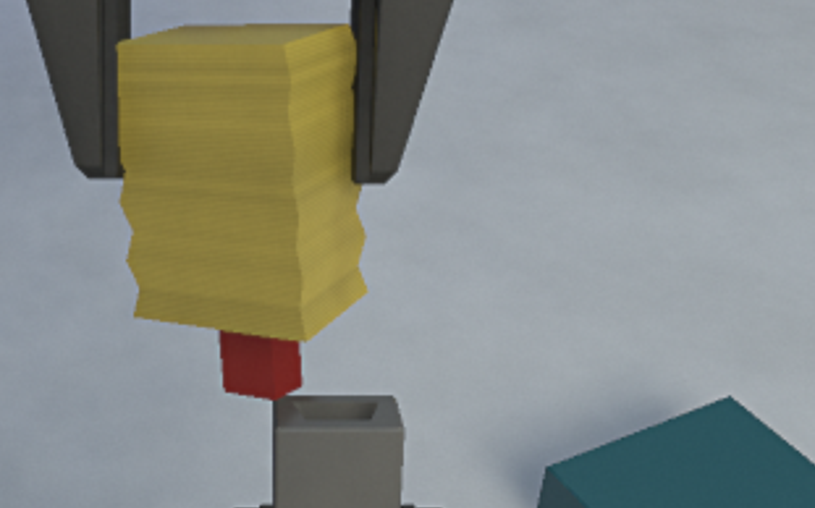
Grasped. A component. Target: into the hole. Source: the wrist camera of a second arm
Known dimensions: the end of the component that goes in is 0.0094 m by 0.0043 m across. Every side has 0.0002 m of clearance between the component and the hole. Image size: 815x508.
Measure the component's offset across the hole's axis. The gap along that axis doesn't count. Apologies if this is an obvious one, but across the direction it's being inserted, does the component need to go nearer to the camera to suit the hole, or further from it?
nearer
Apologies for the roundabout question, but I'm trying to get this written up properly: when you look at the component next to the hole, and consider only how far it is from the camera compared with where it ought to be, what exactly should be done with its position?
Move it closer to the camera
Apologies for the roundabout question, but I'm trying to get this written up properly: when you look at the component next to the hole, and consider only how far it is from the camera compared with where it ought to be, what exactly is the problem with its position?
It's too far from the camera
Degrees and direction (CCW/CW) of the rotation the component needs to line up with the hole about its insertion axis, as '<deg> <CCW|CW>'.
29 CCW
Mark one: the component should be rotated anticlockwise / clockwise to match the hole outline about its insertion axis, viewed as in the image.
anticlockwise
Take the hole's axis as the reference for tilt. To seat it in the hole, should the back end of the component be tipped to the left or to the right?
right
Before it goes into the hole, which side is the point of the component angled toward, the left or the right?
It's angled toward the right.
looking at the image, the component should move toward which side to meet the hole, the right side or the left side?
the right side
